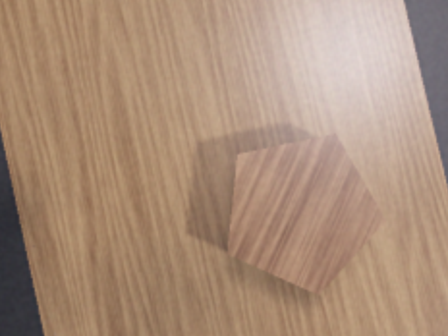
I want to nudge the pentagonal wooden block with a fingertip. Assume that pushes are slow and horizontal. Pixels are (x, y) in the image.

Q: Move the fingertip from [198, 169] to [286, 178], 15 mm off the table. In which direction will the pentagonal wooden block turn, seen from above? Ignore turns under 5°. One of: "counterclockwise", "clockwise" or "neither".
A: clockwise
